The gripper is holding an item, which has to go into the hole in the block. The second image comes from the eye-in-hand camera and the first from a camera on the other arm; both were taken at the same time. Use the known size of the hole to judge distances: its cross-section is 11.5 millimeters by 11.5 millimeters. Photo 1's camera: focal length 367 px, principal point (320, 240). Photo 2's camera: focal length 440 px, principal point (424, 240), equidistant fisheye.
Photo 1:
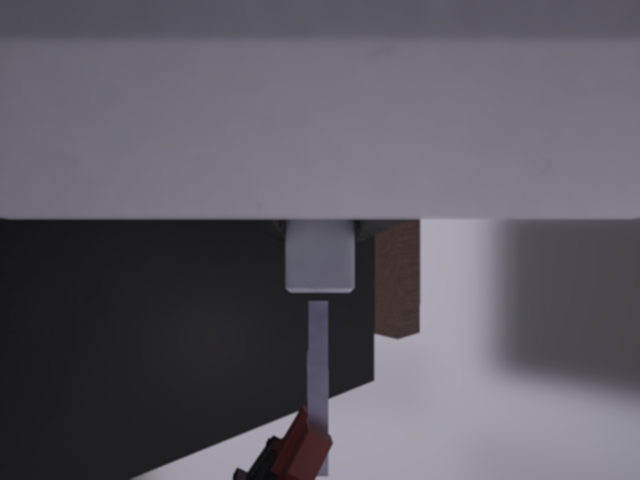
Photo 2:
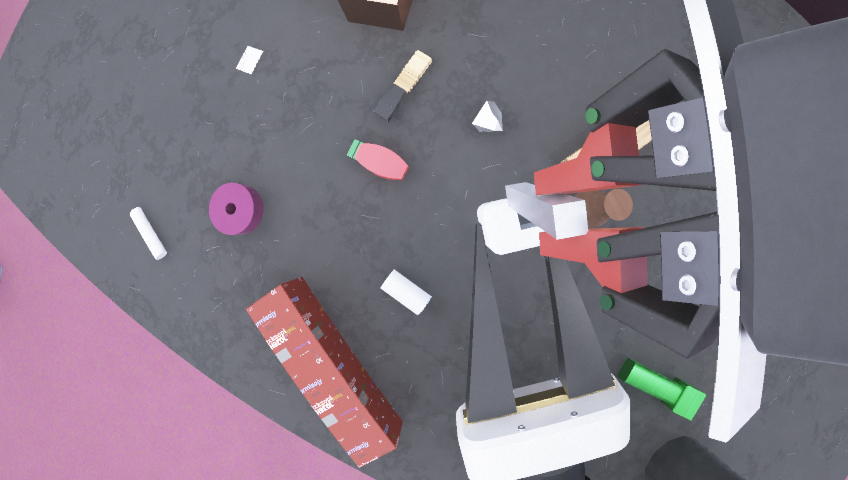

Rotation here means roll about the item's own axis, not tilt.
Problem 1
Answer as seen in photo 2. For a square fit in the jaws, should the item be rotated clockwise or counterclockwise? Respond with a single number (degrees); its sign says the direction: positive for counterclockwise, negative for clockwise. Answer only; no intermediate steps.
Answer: -5
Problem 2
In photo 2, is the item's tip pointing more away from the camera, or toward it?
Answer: away
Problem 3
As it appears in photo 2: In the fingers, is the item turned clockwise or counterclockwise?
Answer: counterclockwise
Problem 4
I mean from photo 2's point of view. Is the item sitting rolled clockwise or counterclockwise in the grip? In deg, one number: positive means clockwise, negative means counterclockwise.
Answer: -5
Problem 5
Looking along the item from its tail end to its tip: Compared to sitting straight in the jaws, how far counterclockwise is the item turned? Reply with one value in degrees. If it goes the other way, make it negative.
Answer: 5
